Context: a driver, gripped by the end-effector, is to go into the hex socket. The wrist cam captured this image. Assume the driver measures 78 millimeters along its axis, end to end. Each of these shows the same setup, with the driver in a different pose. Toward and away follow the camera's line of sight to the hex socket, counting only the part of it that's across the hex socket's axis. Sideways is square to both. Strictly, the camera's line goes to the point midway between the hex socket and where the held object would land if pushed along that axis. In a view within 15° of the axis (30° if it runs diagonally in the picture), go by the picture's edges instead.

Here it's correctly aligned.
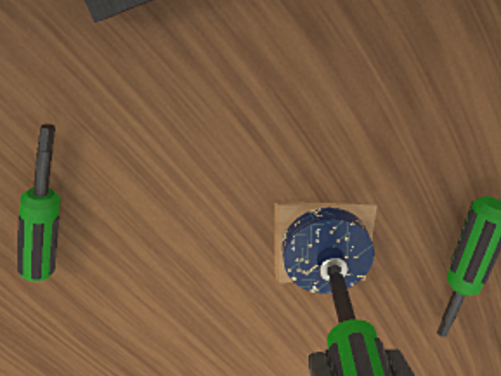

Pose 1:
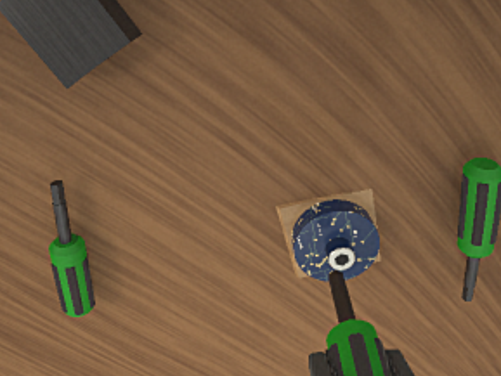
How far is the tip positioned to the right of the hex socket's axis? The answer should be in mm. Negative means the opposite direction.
-4.5
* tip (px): (335, 275)

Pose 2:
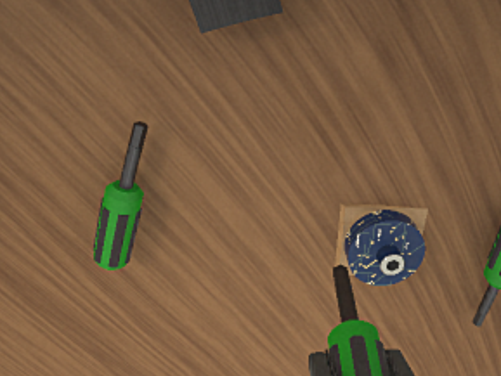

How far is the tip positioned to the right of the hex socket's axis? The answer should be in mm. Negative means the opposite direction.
-22.3
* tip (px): (339, 269)

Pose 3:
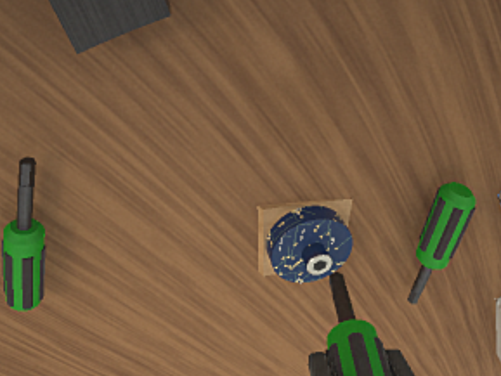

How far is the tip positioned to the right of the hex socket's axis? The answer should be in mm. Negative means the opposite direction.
3.9
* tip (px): (335, 277)

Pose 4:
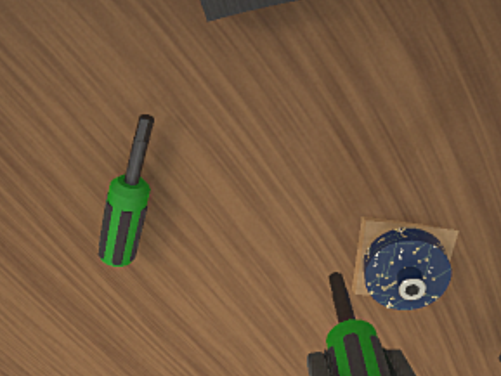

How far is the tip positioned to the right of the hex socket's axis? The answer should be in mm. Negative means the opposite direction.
-31.0
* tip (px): (335, 277)

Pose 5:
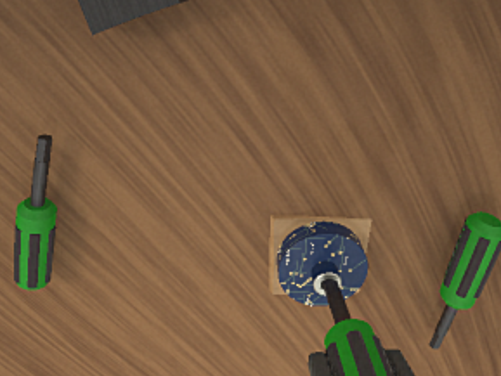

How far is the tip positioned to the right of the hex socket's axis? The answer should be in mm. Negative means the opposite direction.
1.0
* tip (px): (330, 284)

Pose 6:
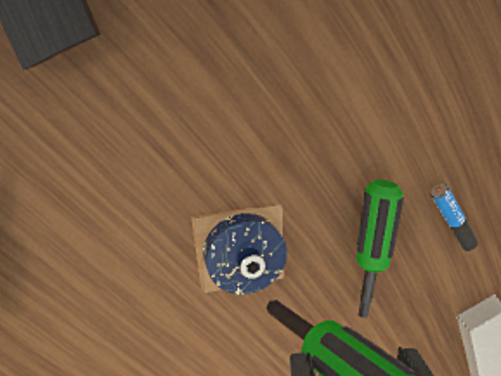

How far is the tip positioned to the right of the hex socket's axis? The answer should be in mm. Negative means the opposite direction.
-0.8
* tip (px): (272, 306)

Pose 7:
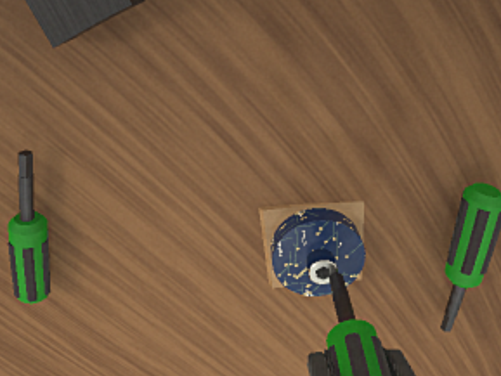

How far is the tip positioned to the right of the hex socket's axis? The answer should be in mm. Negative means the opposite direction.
4.3
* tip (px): (335, 277)
